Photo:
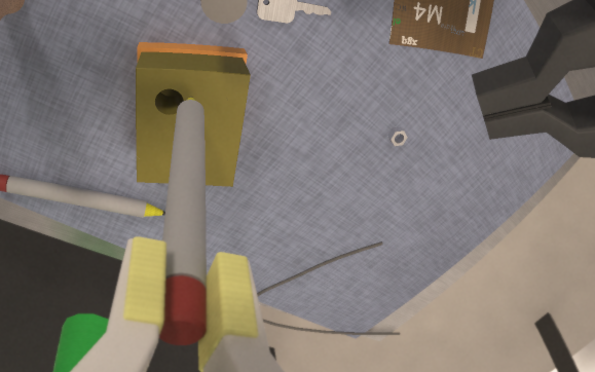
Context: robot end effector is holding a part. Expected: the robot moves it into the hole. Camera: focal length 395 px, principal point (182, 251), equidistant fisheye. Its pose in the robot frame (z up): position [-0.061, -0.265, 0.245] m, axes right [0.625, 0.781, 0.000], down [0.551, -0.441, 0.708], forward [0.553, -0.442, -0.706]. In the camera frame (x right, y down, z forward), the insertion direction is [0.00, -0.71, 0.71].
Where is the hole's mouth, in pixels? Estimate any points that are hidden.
(169, 102)

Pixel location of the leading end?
(191, 97)

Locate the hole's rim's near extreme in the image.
(169, 88)

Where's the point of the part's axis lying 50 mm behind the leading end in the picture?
(189, 141)

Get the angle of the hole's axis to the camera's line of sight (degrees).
23°

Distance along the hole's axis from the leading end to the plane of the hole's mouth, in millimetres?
4 mm

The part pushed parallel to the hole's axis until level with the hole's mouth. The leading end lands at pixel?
(191, 94)

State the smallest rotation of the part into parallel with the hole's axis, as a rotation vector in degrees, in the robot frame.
[-2, 1, 0]

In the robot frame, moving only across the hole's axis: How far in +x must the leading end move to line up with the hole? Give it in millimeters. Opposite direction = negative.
-4

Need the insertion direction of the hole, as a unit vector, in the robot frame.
[0.00, 0.00, -1.00]

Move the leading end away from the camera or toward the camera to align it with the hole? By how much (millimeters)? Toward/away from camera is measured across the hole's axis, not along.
away, 5 mm

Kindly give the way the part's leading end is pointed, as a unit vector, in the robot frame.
[0.02, 0.03, -1.00]

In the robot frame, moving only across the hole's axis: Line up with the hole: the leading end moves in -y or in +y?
-y

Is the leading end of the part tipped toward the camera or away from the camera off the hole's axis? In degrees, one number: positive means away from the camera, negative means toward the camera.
0
